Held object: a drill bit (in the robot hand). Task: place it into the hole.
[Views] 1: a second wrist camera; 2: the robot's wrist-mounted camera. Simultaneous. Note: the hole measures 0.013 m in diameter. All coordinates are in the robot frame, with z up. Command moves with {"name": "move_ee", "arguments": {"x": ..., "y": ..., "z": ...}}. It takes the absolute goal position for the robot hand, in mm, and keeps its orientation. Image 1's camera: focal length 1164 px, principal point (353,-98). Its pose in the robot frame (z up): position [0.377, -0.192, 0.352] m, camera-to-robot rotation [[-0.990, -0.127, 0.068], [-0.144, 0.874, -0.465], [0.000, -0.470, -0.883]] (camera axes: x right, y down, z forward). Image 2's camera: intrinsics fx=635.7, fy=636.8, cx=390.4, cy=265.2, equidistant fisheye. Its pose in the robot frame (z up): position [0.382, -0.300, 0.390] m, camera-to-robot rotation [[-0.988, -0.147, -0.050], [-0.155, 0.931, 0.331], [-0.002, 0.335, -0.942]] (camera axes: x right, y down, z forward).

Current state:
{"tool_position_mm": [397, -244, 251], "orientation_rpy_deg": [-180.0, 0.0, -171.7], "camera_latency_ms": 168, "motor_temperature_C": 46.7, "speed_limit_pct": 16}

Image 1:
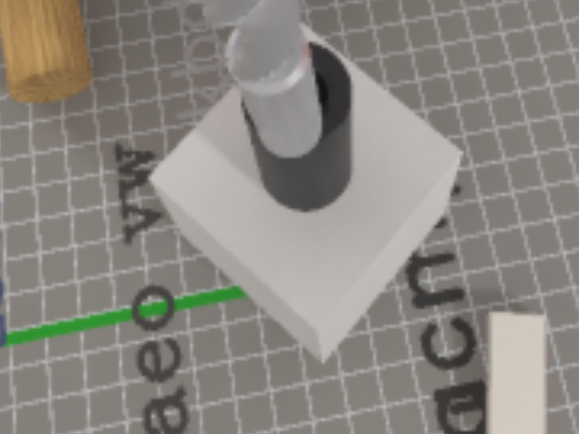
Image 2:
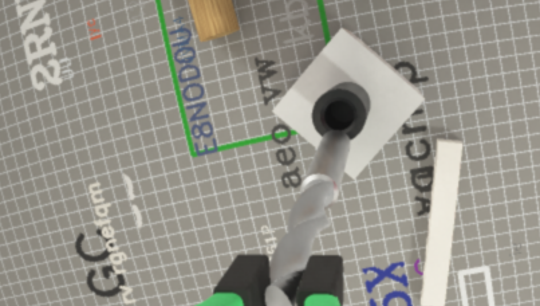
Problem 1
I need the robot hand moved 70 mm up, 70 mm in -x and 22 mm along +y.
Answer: {"name": "move_ee", "arguments": {"x": 327, "y": -222, "z": 321}}
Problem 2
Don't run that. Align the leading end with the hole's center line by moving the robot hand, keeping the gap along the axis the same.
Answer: {"name": "move_ee", "arguments": {"x": 398, "y": -254, "z": 251}}
